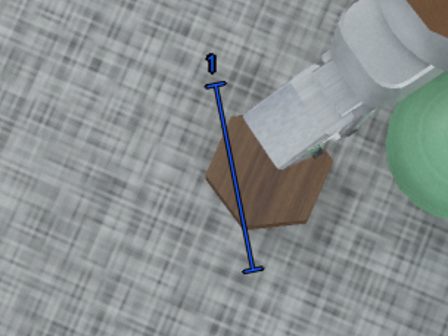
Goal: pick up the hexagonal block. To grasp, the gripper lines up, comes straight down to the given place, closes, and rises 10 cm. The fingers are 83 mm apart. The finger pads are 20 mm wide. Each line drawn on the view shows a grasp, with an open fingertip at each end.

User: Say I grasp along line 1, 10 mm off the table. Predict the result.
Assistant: It's held firmly, and lifts cleanly.
